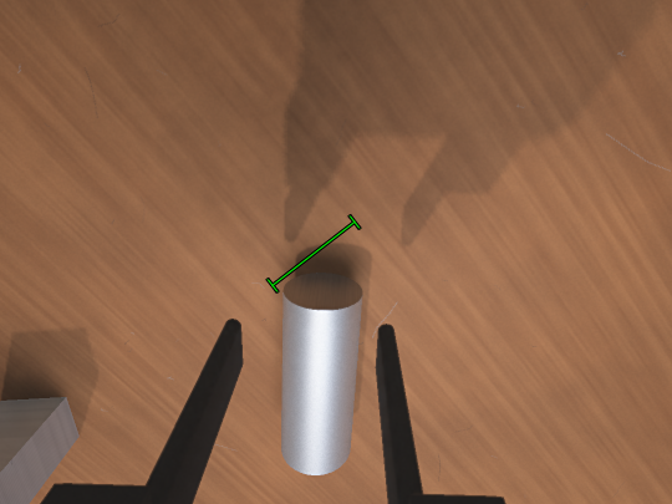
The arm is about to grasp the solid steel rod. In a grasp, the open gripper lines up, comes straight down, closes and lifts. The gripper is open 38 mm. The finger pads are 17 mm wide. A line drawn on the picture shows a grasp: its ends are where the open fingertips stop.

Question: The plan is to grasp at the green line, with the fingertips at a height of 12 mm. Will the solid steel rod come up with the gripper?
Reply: No
